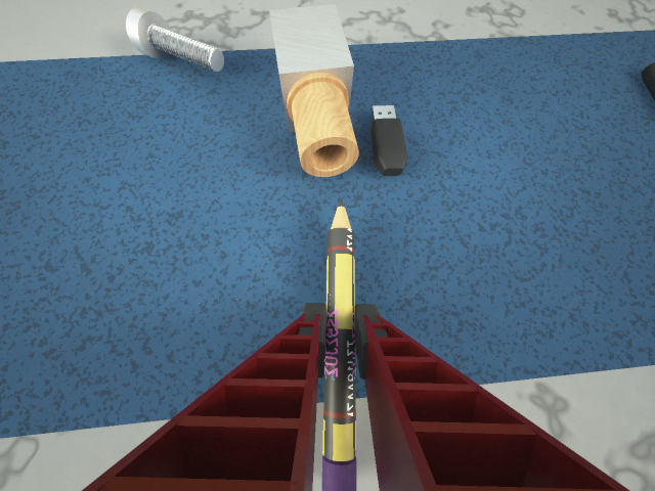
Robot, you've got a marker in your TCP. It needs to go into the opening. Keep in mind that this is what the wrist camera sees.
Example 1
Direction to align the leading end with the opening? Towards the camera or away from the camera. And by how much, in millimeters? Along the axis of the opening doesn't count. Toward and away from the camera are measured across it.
6 mm towards
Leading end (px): (341, 200)

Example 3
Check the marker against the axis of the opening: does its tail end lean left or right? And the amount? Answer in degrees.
11° left
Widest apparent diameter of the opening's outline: 37 px
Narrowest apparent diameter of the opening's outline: 24 px
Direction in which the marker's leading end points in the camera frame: [0.02, -0.95, 0.32]
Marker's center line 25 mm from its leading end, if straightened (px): (352, 251)

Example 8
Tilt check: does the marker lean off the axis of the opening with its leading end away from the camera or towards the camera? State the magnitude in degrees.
0°

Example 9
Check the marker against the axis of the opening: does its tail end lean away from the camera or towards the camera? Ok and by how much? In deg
0°

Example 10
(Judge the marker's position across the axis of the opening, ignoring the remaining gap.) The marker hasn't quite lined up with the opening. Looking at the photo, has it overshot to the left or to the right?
It has overshot to the right.
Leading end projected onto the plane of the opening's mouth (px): (333, 166)
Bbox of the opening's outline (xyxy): [311, 145, 348, 170]
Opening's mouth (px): (329, 159)
